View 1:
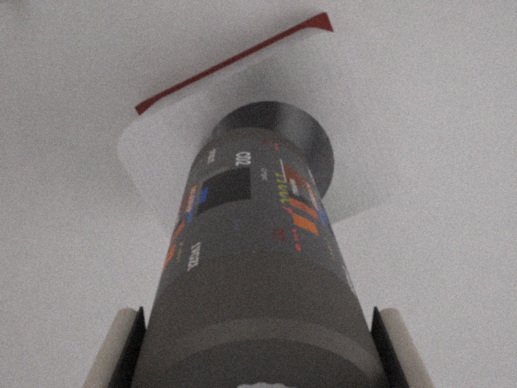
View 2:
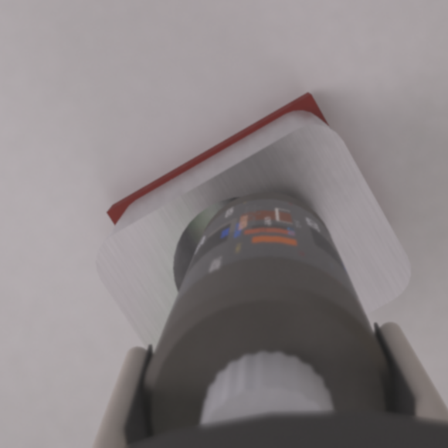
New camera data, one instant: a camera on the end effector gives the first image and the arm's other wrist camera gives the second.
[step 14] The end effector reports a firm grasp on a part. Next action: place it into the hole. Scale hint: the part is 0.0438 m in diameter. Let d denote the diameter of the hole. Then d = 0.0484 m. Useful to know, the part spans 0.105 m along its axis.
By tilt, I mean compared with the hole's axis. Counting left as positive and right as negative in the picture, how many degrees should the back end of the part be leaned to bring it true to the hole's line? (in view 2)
-2°
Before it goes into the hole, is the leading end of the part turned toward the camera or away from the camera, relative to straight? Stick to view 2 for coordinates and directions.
away
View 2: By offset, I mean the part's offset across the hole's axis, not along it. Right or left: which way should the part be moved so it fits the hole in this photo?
left
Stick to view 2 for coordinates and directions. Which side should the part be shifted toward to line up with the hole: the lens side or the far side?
the far side
